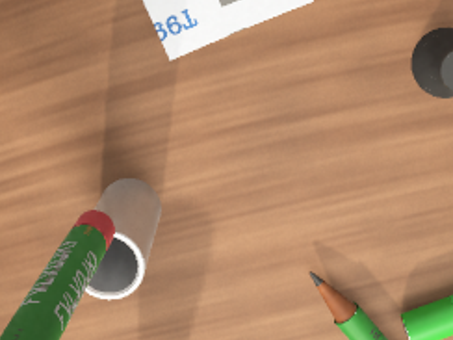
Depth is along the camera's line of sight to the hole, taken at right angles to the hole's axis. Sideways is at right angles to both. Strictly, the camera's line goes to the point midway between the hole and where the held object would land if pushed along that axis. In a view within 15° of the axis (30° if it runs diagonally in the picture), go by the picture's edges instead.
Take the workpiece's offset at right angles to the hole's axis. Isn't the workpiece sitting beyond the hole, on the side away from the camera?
No
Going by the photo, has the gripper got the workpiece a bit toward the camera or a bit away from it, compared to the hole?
A bit toward the camera, 10.3 mm.
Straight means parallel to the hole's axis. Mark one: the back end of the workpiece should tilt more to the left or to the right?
right
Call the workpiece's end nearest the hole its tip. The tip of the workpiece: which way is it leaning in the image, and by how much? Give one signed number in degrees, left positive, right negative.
-2.7°
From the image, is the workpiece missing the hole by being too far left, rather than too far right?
Yes
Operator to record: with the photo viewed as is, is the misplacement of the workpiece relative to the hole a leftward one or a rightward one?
Leftward
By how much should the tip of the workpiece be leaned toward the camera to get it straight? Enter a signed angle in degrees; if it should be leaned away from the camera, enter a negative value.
-4.4°
